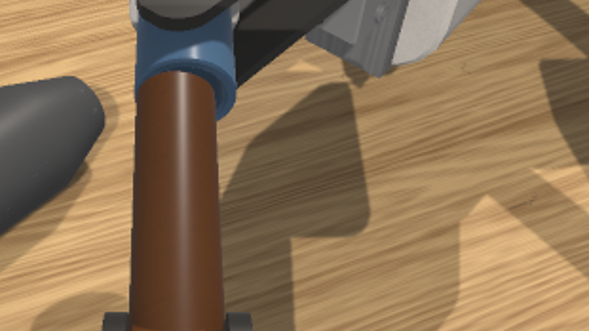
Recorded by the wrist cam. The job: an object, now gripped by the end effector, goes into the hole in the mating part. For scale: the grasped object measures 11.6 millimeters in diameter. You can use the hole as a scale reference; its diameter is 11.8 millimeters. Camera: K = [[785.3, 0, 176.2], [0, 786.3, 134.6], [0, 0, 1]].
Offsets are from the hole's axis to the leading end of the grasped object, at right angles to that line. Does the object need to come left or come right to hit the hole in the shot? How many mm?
Right, 1 mm

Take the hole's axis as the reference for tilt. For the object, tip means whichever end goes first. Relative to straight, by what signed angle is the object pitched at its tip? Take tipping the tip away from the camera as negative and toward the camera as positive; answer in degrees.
+3.7°

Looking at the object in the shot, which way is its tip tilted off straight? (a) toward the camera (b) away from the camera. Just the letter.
a

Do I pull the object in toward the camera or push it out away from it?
Push it out away from the camera, 4 mm.

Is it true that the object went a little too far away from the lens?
No

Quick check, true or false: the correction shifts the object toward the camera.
False
